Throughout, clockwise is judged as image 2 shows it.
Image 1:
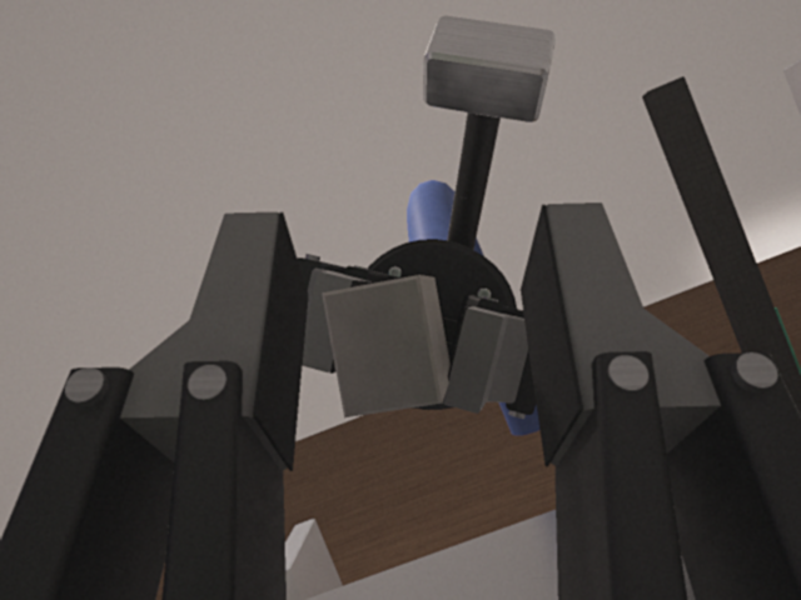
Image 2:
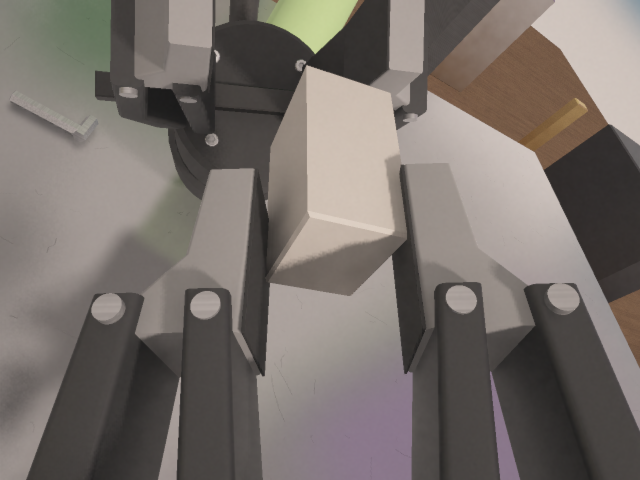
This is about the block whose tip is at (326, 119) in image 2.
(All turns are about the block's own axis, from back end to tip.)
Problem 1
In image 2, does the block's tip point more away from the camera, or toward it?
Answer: away
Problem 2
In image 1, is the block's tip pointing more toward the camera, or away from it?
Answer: toward
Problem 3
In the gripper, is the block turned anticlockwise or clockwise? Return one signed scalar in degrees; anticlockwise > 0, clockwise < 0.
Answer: -23.9
